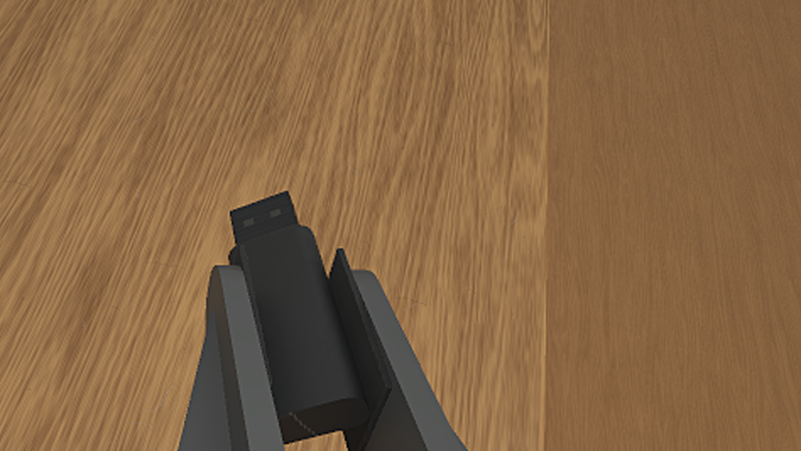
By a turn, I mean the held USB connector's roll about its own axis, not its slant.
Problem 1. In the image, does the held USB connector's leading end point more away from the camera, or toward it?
Away
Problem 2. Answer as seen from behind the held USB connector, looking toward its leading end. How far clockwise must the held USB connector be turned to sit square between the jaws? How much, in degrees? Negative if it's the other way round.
28
